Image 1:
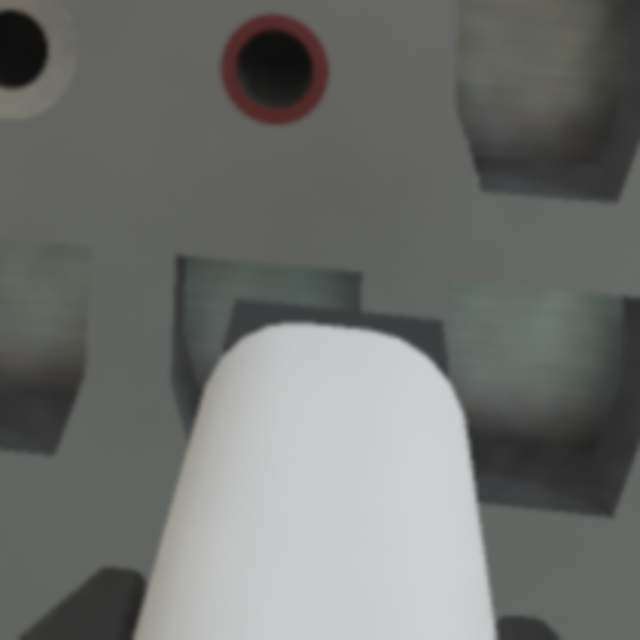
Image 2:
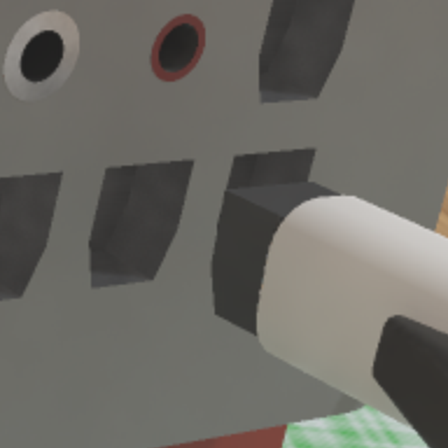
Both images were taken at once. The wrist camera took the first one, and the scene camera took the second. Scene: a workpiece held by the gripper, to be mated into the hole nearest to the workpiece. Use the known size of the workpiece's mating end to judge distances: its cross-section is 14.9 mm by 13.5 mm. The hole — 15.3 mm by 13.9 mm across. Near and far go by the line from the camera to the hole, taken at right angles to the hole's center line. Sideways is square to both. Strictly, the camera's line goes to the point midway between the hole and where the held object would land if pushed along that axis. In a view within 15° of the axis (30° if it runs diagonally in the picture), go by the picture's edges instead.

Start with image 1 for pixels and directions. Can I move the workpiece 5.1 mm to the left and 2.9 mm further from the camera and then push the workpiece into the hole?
No. Swing the workpiece's back end 4° further from the camera, pivoting on its leading end. Then make that move, and guide it straight in.
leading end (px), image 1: (334, 430)
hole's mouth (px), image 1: (264, 370)
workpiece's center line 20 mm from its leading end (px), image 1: (324, 588)
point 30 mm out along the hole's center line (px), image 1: (234, 620)
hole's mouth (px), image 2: (136, 224)
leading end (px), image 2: (255, 247)
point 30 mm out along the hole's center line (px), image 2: (321, 337)
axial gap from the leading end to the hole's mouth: 13.6 mm
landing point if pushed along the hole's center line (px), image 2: (174, 199)
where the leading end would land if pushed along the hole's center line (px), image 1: (335, 339)

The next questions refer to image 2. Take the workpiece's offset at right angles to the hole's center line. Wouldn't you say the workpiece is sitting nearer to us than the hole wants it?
No
